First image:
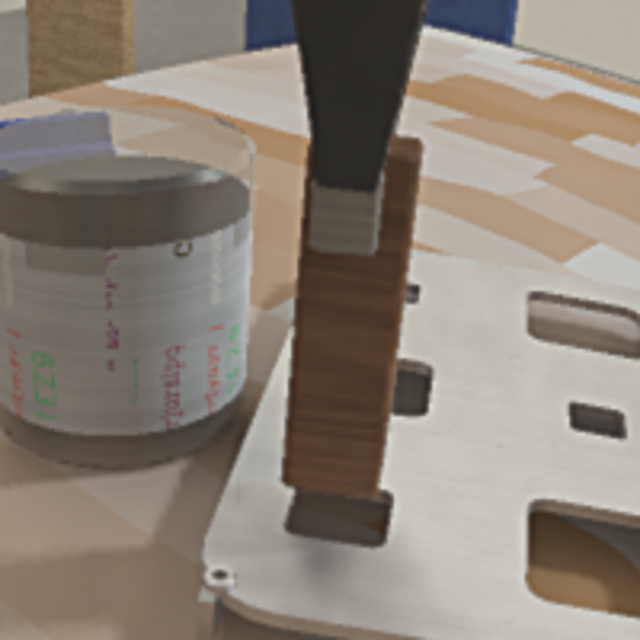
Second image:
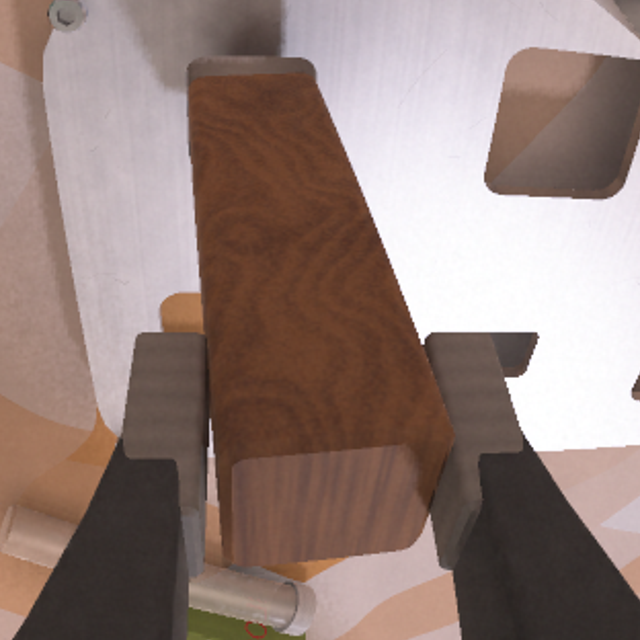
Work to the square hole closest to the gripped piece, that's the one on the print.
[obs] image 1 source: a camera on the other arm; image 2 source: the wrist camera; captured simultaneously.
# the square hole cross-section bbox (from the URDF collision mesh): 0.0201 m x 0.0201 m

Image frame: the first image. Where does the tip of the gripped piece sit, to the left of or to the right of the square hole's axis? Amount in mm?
2.1 mm left

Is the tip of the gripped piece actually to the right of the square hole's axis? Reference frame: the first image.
No

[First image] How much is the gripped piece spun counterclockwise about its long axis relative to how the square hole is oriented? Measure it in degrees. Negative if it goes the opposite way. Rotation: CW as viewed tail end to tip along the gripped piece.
0

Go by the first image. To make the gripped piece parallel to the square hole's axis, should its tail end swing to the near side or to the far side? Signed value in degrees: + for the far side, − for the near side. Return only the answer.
-5

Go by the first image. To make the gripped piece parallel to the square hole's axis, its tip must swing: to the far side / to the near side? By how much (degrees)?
5° to the far side

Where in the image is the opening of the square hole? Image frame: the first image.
[340, 511]

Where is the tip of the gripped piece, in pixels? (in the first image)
[333, 473]

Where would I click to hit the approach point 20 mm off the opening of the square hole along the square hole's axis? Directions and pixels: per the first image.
[349, 424]

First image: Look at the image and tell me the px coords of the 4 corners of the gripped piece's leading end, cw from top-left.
[297, 448], [380, 460], [371, 500], [283, 487]

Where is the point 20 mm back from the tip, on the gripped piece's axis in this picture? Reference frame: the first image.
[343, 378]

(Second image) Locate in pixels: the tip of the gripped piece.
[252, 128]

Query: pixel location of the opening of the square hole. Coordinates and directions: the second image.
[250, 114]

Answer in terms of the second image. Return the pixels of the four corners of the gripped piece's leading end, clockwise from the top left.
[193, 80], [310, 75], [305, 173], [197, 179]

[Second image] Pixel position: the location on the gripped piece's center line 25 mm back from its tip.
[273, 227]

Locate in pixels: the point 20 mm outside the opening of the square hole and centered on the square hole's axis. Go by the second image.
[251, 182]

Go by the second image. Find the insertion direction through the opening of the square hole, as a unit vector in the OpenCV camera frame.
[0.00, -0.66, 0.75]

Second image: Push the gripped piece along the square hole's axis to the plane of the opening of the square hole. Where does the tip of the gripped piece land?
[251, 102]

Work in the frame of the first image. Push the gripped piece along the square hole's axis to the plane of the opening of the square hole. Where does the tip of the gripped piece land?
[329, 509]

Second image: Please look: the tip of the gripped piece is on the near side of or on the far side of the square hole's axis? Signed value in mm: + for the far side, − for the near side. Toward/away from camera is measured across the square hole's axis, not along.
-2.1

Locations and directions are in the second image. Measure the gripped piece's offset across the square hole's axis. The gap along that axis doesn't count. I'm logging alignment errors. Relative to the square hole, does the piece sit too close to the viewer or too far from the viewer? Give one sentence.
It sits too close to the viewer.
